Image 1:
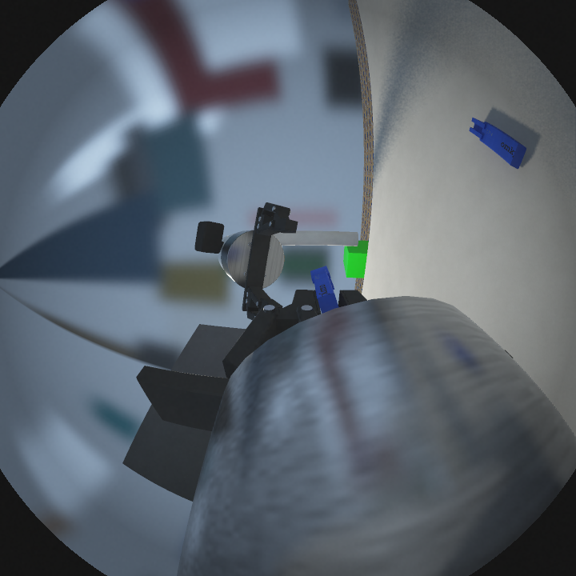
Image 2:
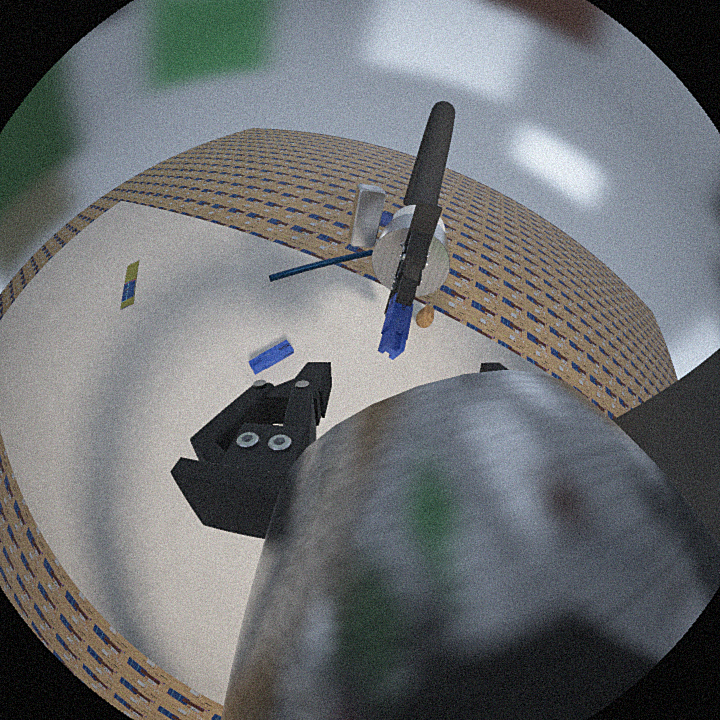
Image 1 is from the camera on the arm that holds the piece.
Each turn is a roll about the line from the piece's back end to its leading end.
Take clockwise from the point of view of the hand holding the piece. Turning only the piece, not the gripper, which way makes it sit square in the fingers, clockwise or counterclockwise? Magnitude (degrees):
Clockwise, 21°

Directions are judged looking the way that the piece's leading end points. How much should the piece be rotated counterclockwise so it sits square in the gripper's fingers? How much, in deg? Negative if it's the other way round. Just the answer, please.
-21

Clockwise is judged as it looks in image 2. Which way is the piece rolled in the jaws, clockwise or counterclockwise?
Clockwise

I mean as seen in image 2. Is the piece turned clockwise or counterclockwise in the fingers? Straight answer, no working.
Clockwise
